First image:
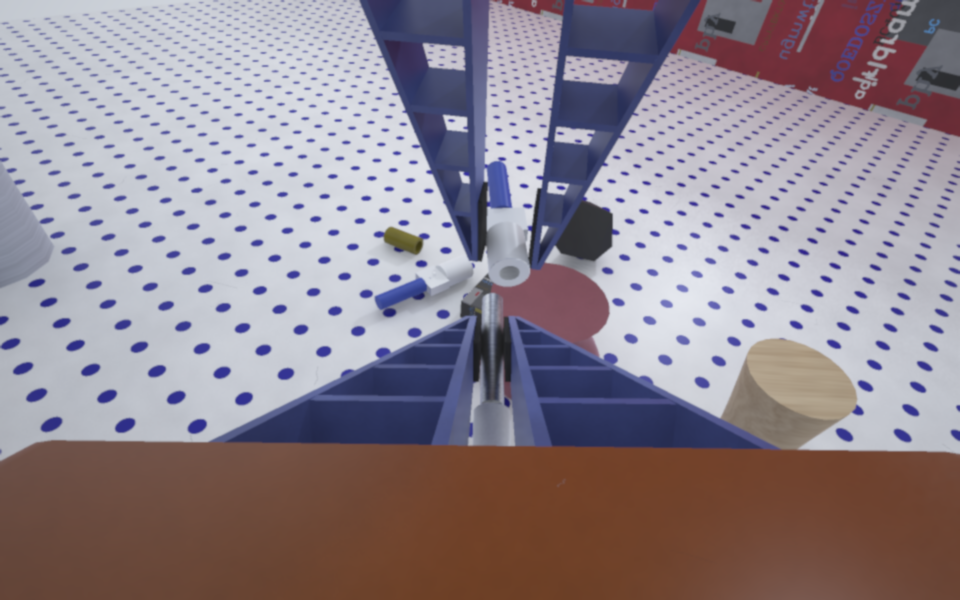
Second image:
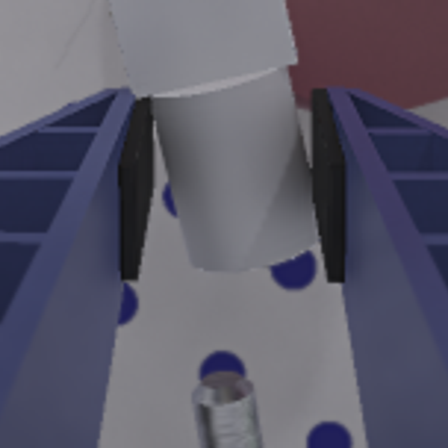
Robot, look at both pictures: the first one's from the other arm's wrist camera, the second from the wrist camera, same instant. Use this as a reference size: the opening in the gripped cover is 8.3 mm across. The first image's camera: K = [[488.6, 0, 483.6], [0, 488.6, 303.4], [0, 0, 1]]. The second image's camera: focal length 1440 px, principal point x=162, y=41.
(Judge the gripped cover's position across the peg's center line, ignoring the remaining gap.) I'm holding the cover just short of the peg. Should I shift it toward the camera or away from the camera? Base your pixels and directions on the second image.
I should shift it toward the camera.
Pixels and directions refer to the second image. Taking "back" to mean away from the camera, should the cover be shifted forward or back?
forward
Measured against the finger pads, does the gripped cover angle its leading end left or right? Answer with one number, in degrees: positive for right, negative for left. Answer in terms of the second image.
13
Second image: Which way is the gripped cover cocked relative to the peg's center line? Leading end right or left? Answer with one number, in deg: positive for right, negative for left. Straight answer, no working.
4
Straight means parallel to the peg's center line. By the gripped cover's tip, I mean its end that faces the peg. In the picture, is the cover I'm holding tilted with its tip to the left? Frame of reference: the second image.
No
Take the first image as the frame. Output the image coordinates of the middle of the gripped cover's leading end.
x=509, y=273
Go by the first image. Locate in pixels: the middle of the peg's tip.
x=492, y=297
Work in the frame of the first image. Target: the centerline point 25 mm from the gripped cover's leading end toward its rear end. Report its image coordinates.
x=504, y=231
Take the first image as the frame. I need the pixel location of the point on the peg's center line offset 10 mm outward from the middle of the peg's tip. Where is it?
x=492, y=277
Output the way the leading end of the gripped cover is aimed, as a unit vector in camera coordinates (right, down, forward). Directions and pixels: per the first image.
[0.06, 0.77, -0.64]
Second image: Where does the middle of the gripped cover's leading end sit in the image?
x=256, y=246
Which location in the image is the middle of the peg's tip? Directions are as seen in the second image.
x=220, y=379
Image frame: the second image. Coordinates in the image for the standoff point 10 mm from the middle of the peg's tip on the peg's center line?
x=207, y=301
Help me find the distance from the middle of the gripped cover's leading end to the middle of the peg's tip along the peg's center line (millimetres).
15.0
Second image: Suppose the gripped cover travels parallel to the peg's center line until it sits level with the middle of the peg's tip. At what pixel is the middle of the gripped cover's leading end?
x=275, y=362
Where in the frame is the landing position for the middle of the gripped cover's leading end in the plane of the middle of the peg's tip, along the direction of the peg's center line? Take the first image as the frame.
x=510, y=302
